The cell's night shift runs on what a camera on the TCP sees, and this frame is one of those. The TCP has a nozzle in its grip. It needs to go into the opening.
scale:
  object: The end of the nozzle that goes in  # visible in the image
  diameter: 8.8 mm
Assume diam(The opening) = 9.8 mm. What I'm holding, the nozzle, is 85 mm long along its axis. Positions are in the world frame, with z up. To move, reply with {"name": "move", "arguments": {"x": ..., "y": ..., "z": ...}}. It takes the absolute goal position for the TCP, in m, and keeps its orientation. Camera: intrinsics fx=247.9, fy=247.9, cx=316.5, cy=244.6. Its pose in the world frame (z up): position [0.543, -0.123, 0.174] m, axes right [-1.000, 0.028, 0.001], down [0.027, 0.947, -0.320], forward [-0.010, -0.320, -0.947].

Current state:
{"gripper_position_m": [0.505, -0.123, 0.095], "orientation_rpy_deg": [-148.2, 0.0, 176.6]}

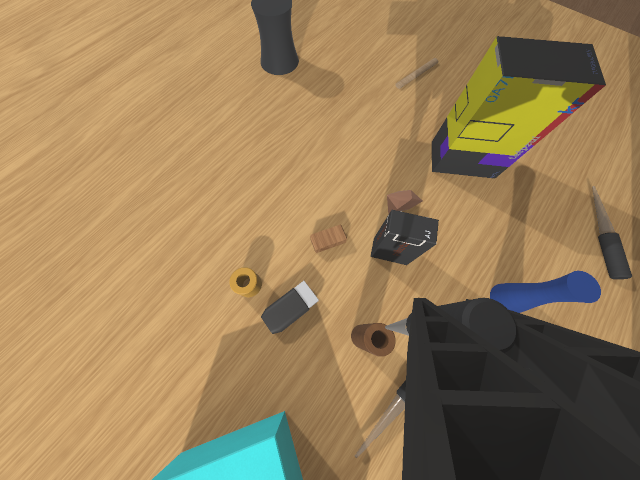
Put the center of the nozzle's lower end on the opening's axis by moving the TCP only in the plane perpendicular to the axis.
{"name": "move", "arguments": {"x": 0.508, "y": -0.117, "z": 0.095}}
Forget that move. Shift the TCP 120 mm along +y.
{"name": "move", "arguments": {"x": 0.505, "y": -0.003, "z": 0.095}}
